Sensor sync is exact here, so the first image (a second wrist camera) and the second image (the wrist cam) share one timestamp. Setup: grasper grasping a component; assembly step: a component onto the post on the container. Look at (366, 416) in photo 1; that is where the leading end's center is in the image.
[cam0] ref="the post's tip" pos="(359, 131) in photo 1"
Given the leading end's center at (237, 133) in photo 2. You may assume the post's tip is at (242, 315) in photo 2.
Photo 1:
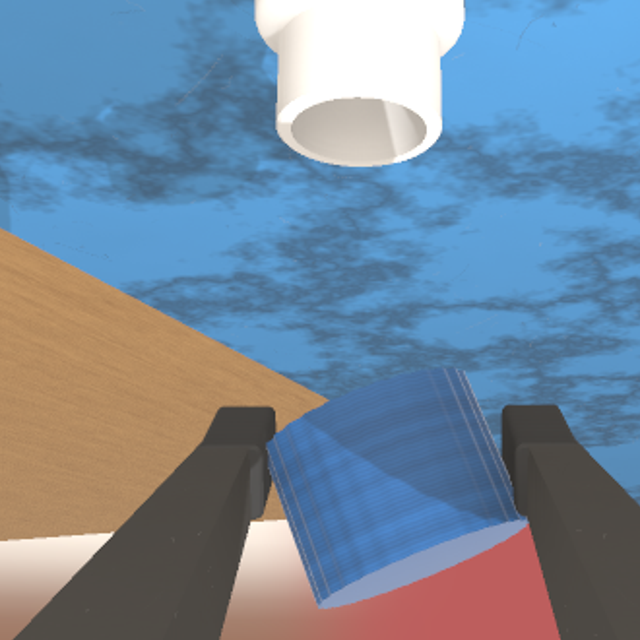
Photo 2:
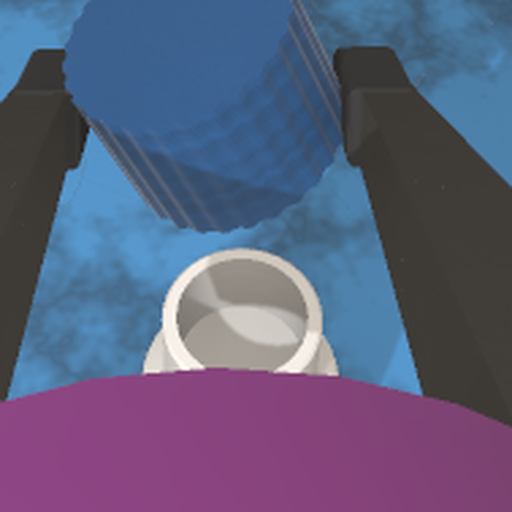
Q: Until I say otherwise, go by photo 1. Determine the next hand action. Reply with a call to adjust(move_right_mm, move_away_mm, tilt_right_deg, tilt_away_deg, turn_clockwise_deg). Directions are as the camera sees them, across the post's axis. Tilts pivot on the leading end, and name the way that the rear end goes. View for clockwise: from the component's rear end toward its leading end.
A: adjust(-1.4, -0.2, -21, 1, 0)
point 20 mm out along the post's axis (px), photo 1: (358, 242)
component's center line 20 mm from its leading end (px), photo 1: (414, 540)
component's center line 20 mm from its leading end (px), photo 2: (186, 45)
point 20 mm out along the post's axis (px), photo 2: (244, 248)
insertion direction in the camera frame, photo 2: [-0.01, 0.75, 0.66]
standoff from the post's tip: 48.5 mm
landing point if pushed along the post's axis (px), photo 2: (234, 314)
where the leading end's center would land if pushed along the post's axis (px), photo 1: (367, 131)
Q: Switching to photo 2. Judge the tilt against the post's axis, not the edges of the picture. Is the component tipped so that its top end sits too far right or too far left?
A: left
